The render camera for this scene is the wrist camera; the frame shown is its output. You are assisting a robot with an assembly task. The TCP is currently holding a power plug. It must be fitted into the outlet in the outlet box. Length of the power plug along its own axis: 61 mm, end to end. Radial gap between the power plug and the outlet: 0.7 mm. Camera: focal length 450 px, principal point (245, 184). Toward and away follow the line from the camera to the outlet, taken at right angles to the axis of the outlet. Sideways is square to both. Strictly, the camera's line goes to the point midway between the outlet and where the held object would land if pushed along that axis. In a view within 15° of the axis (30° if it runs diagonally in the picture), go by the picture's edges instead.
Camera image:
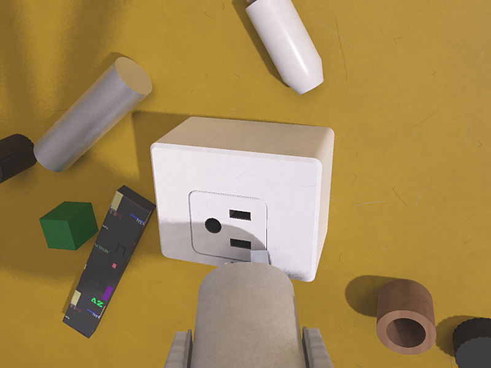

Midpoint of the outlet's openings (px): (227, 227)
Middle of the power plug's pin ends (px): (245, 265)
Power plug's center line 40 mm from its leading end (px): (247, 349)
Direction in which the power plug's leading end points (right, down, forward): [-0.02, -0.47, 0.88]
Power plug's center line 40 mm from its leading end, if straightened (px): (206, 340)
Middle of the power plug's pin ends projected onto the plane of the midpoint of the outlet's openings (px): (249, 257)
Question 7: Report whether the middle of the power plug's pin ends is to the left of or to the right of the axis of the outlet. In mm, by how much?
Right, 13 mm
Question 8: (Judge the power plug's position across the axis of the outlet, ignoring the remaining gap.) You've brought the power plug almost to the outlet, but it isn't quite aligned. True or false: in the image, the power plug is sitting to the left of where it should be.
False
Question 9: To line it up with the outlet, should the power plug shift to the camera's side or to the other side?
the camera's side
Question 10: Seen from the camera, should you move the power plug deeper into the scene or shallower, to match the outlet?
Shallower
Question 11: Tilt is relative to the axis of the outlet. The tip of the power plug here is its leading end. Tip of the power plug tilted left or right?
Left
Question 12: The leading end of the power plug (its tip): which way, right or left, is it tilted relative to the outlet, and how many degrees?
Left, 17°
